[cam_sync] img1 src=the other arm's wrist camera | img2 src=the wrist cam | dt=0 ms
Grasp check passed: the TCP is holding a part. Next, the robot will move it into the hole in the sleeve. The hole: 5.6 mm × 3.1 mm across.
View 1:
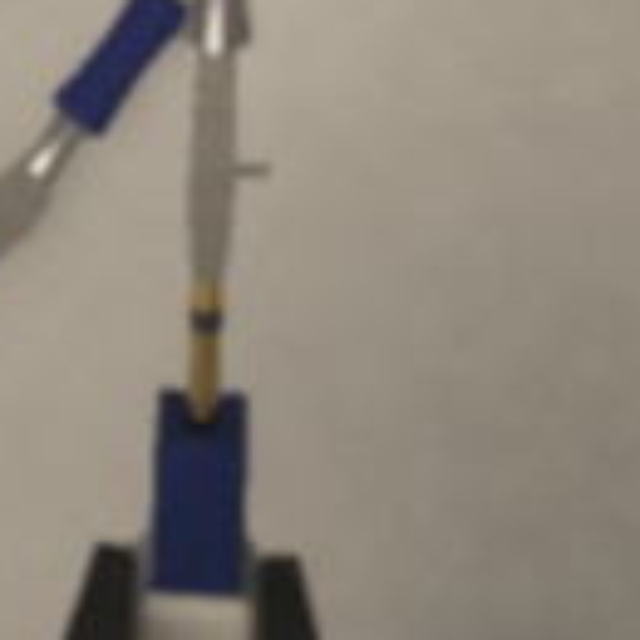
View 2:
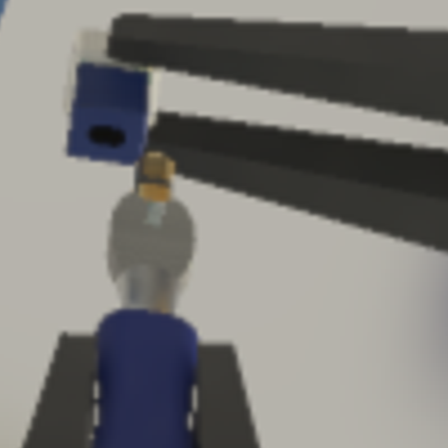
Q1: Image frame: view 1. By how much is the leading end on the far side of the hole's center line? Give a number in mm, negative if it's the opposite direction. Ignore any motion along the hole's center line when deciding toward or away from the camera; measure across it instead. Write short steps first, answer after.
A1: View 1: leading end at [202, 415], hole at [202, 417]
View 2: leading end at [154, 156], hole at [106, 135]
Let g be the gap along the axis, d the offset away from view 1's camera, and s the offset to the right in view 1
s ≈ 0.0 mm
In view 1 it looks 0.1 mm out along the axis: 0.87 g + 0.5 d = 0.1
In view 2 it looks 6.9 mm across the axis (right is positive): -1.0 d + 0.02 s = 6.9
Solving: g = 4.1 mm, d = -6.9 mm
Final answer: -6.9
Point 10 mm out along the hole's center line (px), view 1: [206, 318]
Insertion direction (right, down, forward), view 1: [-0.02, 0.97, 0.25]
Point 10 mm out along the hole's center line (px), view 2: [102, 167]
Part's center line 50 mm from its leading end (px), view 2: [146, 362]
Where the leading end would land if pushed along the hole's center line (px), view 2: [155, 143]
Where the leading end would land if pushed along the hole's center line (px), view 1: [200, 457]

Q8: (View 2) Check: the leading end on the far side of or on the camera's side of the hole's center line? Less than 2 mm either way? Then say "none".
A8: none
